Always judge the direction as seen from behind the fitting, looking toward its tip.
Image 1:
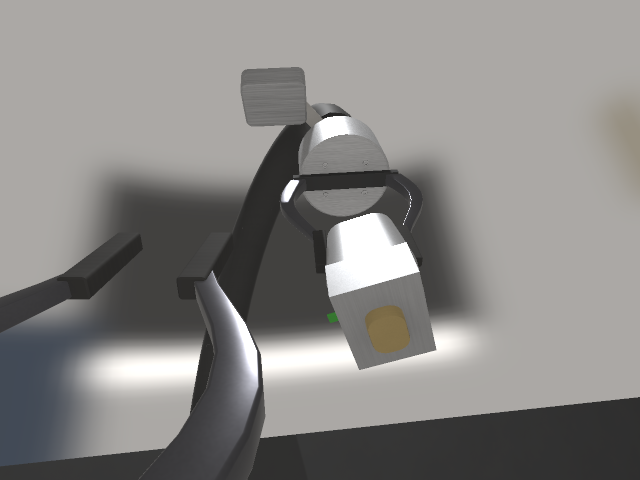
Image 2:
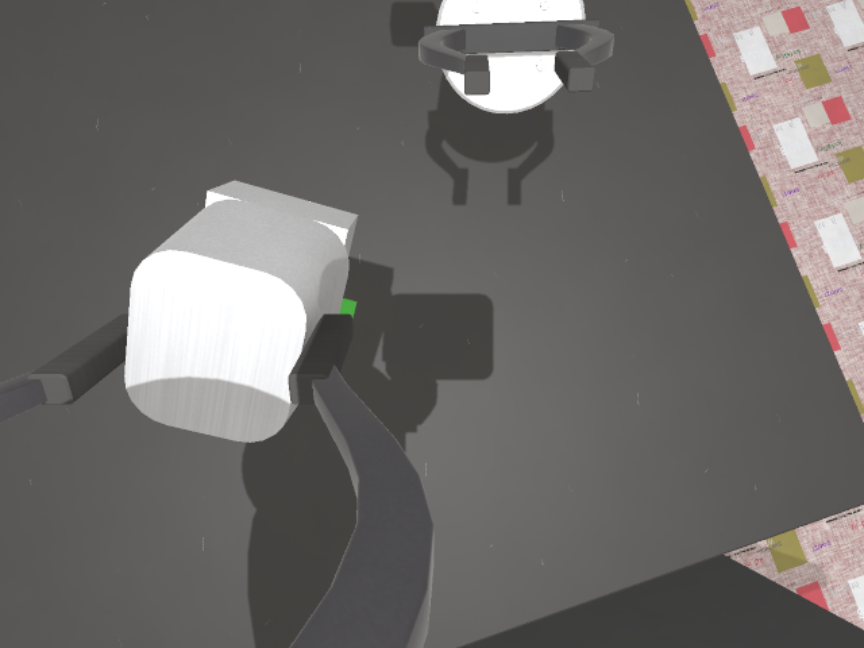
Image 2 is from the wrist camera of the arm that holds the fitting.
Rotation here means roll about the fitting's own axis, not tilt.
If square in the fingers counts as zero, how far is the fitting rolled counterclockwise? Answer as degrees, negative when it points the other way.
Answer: -16
